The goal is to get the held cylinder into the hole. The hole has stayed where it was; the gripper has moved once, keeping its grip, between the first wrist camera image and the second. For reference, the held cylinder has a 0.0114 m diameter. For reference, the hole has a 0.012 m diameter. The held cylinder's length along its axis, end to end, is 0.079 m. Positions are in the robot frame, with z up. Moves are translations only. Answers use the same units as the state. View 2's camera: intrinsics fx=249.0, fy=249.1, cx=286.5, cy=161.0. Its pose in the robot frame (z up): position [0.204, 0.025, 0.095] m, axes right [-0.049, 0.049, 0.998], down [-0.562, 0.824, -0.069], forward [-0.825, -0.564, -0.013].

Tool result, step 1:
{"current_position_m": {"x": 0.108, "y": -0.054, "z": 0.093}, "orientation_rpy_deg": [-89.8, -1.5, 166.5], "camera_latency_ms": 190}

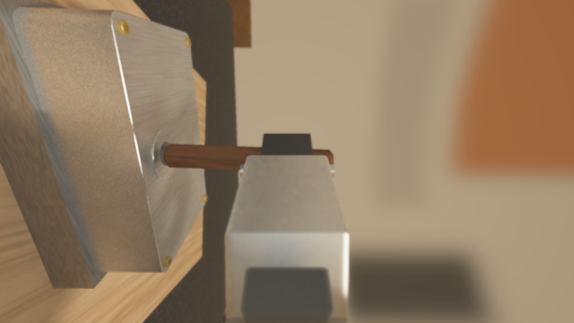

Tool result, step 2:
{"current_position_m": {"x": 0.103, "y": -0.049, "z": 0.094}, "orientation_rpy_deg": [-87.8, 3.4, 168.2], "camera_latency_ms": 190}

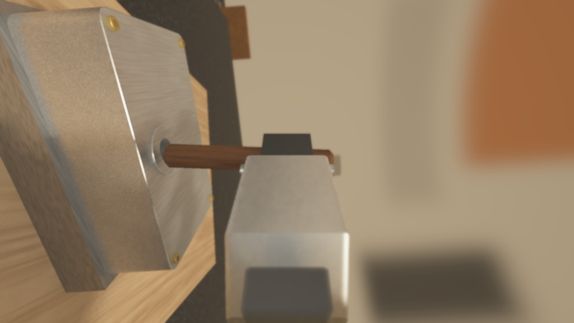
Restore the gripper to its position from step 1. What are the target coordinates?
{"x": 0.108, "y": -0.054, "z": 0.093}

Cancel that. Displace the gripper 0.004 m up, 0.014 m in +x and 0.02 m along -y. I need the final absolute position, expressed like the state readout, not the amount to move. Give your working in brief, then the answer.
Now at {"x": 0.103, "y": -0.049, "z": 0.094}
Move by {"x": 0.014, "y": -0.020, "z": 0.004}
x: 0.103 + 0.014 = 0.117
y: -0.049 - 0.020 = -0.069
z: 0.094 + 0.004 = 0.098
Answer: {"x": 0.117, "y": -0.069, "z": 0.098}
